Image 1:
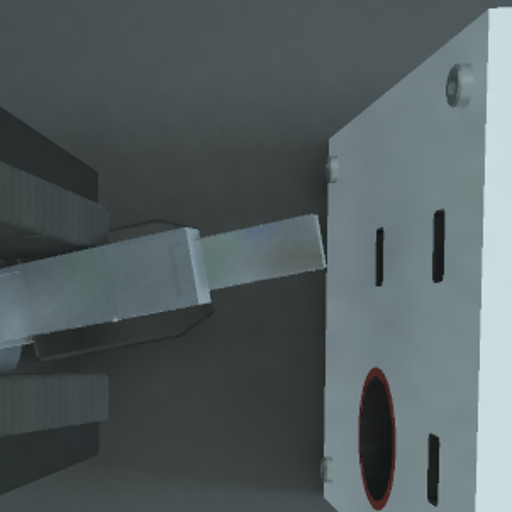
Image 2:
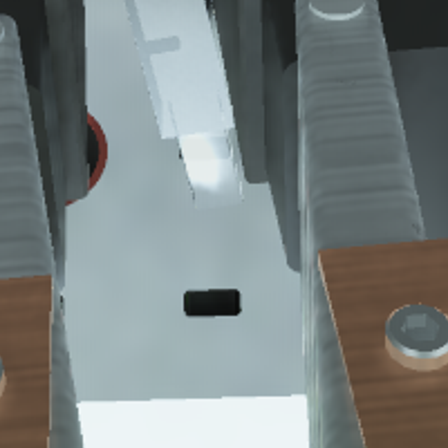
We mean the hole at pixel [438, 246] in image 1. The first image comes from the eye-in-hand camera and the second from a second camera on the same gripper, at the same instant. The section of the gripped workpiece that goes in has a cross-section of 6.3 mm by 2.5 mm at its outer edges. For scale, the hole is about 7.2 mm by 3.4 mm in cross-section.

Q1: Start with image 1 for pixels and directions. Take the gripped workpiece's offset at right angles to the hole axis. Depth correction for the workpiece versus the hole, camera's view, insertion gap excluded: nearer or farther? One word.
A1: nearer
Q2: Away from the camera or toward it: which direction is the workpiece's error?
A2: Away from the camera.
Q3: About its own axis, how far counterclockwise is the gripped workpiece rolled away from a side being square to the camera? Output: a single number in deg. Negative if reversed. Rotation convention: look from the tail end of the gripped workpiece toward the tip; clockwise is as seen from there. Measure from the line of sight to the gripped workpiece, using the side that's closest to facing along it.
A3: 3
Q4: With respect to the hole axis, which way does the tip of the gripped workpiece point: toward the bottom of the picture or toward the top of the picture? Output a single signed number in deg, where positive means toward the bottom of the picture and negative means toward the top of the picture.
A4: -11
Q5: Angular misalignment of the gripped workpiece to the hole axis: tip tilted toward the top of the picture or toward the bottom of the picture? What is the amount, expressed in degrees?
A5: up, 11°
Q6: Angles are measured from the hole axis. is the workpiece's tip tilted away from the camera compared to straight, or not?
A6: no
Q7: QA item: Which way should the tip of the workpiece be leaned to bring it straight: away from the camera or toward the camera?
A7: The tip should be leaned 17° away from the camera.
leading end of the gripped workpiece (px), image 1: x=320, y=240
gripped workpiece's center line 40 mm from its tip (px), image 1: x=8, y=304
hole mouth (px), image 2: x=212, y=302
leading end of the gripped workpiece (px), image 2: x=219, y=200
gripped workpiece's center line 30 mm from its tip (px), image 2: x=172, y=14
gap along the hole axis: 10.0 mm
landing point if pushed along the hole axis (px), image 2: x=219, y=238
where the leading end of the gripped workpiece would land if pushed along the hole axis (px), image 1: x=412, y=238
